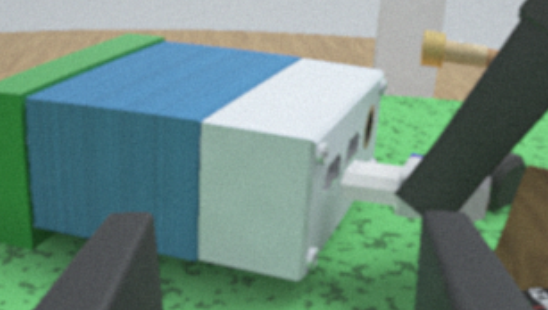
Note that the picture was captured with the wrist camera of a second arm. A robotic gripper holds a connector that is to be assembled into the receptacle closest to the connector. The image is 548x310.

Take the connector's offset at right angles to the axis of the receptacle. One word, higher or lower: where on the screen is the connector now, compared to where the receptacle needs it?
lower
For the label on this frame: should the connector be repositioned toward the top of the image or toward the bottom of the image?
Top
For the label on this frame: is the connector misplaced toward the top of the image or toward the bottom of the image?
Bottom
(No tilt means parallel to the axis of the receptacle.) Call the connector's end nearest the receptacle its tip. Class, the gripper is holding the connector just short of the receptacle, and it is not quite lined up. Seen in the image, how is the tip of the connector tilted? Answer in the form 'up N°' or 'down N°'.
down 3°
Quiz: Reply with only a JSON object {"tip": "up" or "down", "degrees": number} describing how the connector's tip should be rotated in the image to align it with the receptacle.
{"tip": "up", "degrees": 3}
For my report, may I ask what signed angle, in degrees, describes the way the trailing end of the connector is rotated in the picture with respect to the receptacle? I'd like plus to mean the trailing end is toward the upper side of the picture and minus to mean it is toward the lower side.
+3°
